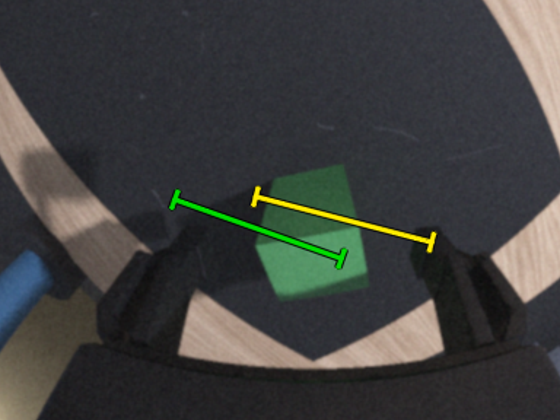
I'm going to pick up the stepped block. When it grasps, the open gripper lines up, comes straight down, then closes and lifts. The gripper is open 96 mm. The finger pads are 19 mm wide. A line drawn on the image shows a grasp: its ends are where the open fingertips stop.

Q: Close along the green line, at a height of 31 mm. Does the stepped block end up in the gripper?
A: No
